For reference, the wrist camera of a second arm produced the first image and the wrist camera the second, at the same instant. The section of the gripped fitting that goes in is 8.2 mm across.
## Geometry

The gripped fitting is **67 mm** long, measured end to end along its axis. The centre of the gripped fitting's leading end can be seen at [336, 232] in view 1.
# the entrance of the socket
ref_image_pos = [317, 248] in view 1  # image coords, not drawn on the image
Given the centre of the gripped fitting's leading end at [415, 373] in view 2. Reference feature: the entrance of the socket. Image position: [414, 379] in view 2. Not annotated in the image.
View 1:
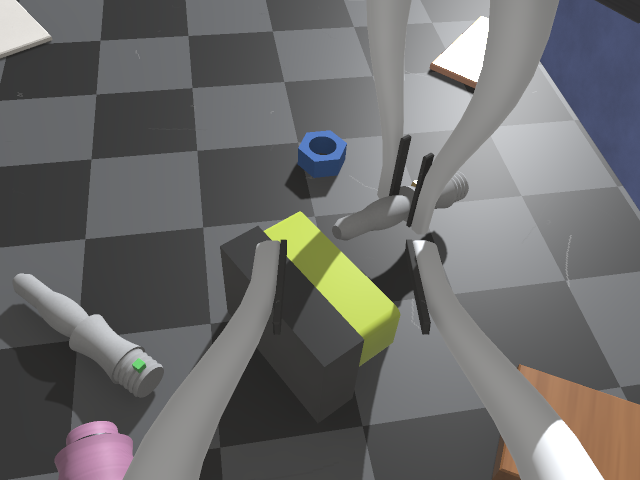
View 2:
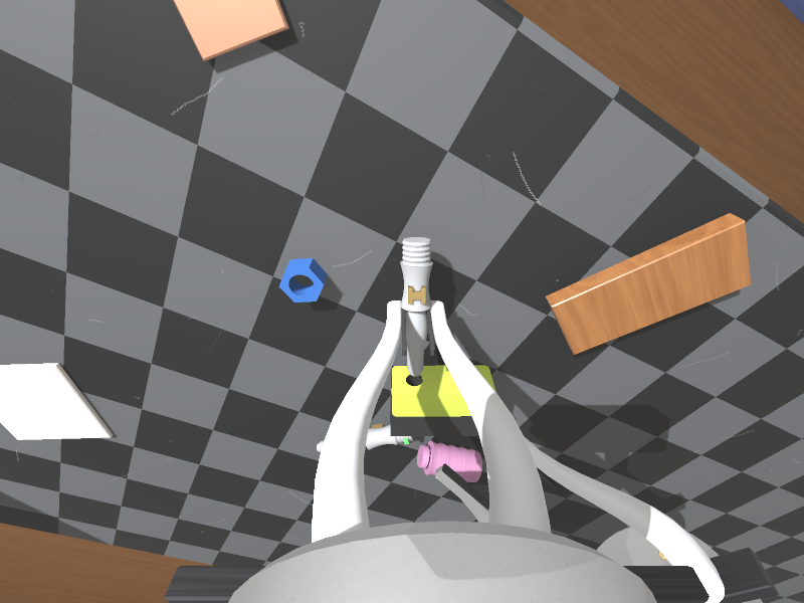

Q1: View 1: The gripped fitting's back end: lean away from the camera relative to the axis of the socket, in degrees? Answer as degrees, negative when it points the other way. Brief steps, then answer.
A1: Leading end at [336, 232]
50 mm back along its center line: [429, 195]
If it were straight, that would be at [437, 174]
The difference has a component of 14.7 px farther from the camera
At about 1.55 px/mm, that's 14.7 / 1.55 = 9.5 mm
Its back end leans asin(9.5 / 50) = 11° that way, so its leading end points closer to the camera
Answer: 11
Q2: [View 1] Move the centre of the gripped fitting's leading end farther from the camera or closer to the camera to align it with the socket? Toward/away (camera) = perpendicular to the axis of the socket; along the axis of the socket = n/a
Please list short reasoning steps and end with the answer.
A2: View 1: leading end at [336, 232], socket at [317, 248]
View 2: leading end at [415, 373], socket at [414, 379]
Let g be the gap along the axis, d the offset away from view 1's camera, and s the offset downward in view 1
s ≈ -1.7 mm
In view 1 it looks 8.6 mm out along the axis: 0.91 g - 0.42 d = 8.6
In view 2 it looks 3.0 mm out along the axis: 0.69 g + 0.6 d + 0.4 s = 3.0
Solving: g = 8.0 mm, d = -3.1 mm
Answer: Farther
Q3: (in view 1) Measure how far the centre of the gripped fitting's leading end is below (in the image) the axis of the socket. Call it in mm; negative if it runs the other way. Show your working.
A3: Leading end at [336, 232], socket at [317, 248]
Gap along the axis ≈ 8.0 mm
Pushed straight in, it lands at [318, 242]
Its miss has a component of 4.8 px up in the image
Scale that way ≈ 2.88 px/mm
Offset = 4.8 / 2.88 = 1.7 mm
Answer: -1.7
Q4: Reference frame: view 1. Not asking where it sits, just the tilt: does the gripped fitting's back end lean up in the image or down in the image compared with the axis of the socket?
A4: Down
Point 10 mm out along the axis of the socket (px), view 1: [339, 236]
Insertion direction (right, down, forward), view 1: [-0.78, 0.45, -0.42]
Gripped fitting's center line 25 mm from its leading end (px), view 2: [415, 328]
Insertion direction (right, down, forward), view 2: [0.01, 0.83, 0.56]
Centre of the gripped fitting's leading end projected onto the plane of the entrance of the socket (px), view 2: [415, 384]
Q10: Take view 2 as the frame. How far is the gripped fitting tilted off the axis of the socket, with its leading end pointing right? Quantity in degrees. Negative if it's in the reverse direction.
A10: 1
